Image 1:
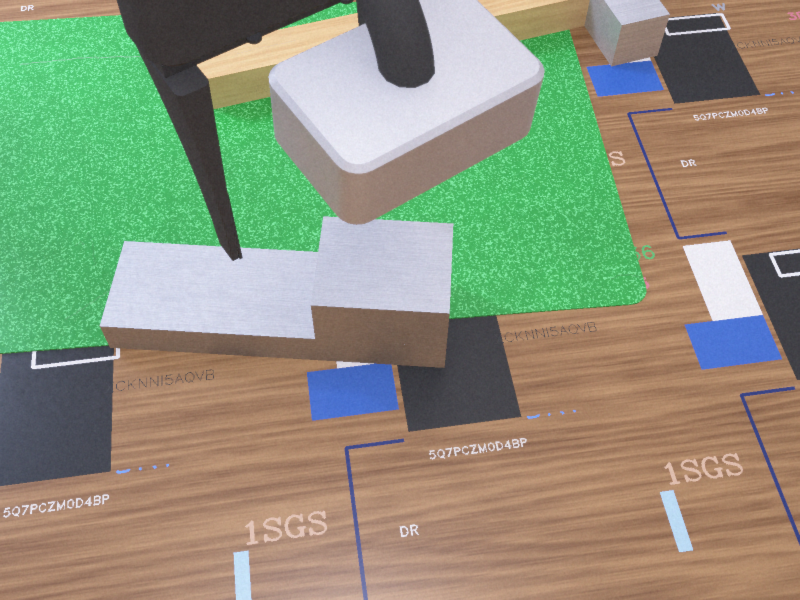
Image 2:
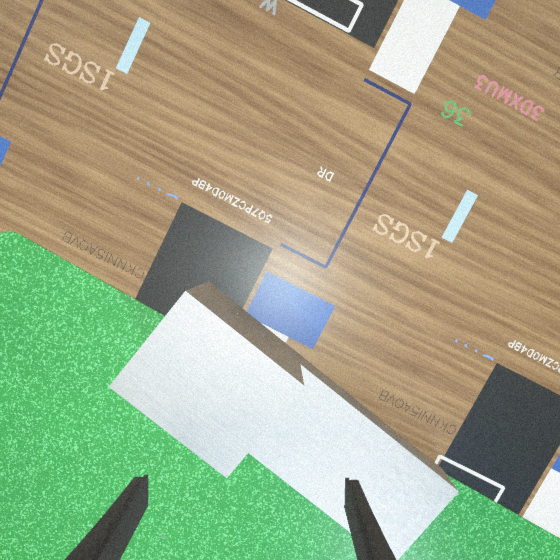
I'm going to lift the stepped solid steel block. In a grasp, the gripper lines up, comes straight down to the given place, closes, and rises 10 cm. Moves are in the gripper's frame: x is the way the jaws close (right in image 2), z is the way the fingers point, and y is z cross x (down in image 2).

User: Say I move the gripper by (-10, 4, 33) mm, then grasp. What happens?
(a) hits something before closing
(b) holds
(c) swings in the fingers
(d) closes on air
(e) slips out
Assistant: e
